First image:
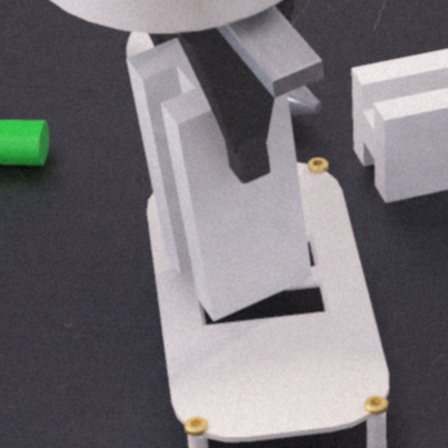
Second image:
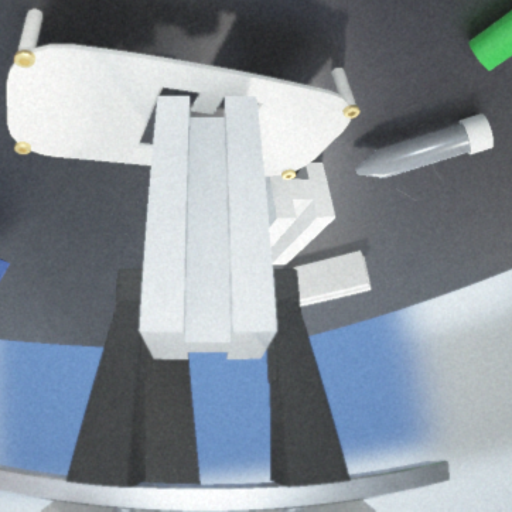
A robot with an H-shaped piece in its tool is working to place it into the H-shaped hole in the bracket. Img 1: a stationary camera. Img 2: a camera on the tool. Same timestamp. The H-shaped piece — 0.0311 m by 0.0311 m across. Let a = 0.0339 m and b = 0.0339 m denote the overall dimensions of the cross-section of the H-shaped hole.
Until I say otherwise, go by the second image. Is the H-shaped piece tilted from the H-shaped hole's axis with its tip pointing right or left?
right
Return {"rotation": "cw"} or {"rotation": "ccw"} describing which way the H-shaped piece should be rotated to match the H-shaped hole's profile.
{"rotation": "cw"}
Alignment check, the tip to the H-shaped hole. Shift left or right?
left
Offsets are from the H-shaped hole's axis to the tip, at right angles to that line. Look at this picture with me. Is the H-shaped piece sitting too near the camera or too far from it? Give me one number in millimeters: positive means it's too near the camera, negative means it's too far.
+4.4 mm
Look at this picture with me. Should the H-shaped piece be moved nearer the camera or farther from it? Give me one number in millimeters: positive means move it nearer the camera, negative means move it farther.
-4.4 mm
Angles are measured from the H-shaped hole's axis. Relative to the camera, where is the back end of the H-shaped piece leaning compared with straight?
Toward the camera
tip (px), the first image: [238, 265]
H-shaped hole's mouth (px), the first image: [258, 279]
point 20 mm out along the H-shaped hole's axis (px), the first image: [255, 223]
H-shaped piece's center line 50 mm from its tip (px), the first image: [216, 135]
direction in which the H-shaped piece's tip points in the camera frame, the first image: [0.08, 0.69, 0.72]
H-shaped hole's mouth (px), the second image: [196, 126]
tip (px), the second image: [207, 128]
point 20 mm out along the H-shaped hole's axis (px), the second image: [201, 175]
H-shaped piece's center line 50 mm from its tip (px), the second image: [207, 264]
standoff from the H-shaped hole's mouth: 4.5 mm
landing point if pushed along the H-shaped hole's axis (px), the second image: [205, 117]
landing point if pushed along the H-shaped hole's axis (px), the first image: [239, 277]
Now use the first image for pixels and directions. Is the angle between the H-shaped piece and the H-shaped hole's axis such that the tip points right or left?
right
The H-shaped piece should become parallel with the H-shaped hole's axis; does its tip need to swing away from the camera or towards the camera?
towards
